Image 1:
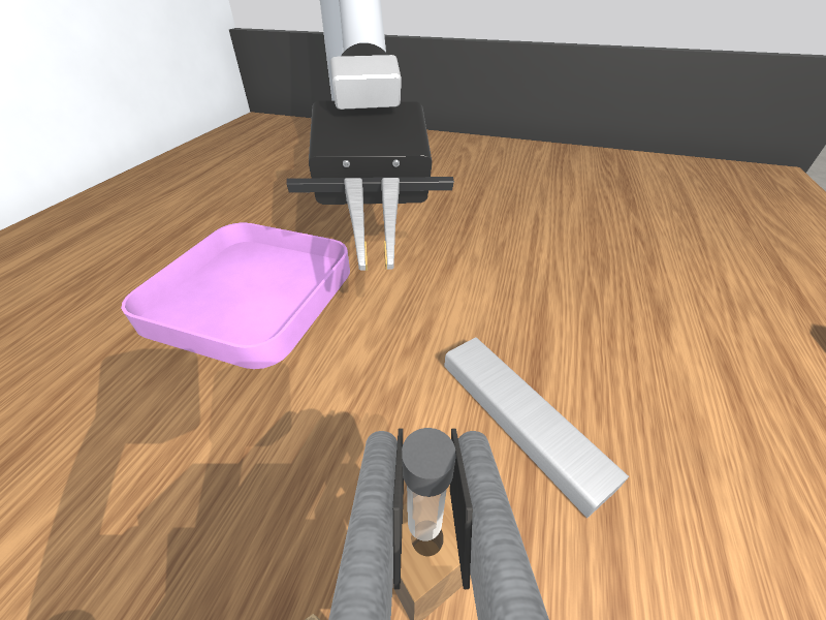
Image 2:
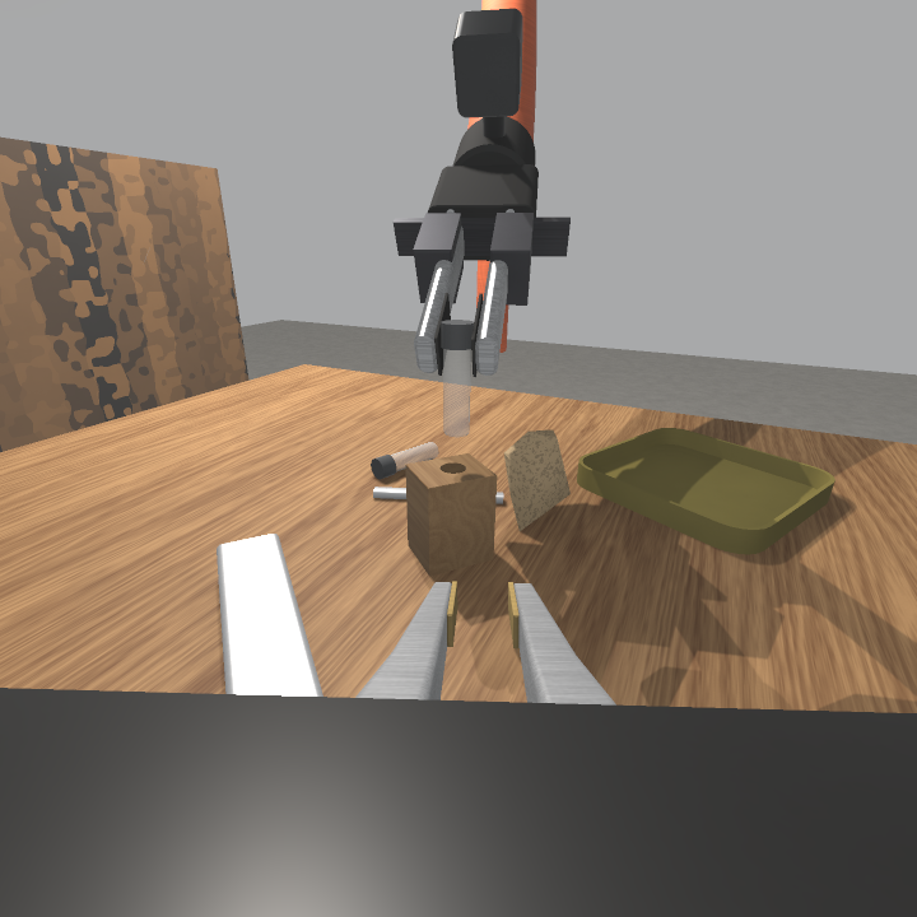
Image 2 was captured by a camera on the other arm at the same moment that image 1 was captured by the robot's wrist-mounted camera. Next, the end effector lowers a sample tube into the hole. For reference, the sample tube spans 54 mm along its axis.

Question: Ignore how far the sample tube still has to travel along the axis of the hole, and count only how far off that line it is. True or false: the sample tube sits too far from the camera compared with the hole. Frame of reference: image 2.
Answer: True
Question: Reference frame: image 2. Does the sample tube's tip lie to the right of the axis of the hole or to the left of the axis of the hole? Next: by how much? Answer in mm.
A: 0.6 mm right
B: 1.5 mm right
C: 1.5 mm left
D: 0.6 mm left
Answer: B
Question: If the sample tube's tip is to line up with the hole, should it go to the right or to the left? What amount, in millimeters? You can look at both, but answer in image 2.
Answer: 1.5 mm left
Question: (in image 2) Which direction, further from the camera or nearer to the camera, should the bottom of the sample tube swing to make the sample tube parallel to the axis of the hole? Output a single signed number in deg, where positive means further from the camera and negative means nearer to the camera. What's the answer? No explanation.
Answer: 0
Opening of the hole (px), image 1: (427, 537)
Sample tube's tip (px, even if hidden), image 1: (424, 523)
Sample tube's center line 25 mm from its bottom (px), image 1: (426, 495)
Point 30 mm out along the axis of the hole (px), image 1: (429, 508)
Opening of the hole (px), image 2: (453, 468)
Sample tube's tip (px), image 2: (456, 433)
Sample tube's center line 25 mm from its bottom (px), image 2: (457, 384)
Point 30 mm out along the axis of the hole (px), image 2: (453, 411)
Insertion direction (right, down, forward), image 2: [0.00, 0.92, 0.38]
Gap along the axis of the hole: 18.8 mm
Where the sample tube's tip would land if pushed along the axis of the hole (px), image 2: (456, 467)
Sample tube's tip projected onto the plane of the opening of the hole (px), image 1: (423, 540)
